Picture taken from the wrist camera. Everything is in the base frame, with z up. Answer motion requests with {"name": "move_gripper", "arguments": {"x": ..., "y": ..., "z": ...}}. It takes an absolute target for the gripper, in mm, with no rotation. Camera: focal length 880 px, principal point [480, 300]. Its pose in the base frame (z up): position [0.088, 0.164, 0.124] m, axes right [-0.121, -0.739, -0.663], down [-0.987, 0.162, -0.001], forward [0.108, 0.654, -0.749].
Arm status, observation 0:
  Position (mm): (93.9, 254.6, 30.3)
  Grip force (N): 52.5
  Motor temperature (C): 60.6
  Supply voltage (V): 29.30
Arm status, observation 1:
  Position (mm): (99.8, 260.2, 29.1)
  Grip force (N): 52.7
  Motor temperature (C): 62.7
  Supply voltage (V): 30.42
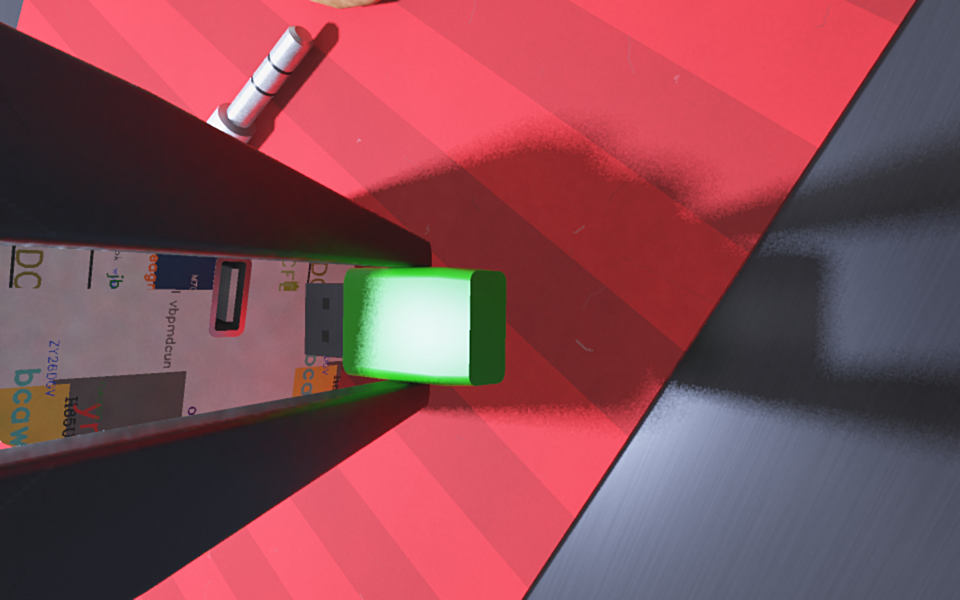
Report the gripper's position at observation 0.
(93.9, 254.6, 30.3)
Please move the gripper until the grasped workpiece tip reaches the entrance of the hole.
{"name": "move_gripper", "arguments": {"x": 106.4, "y": 276.7, "z": 34.2}}
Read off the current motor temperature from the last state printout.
62.7 C
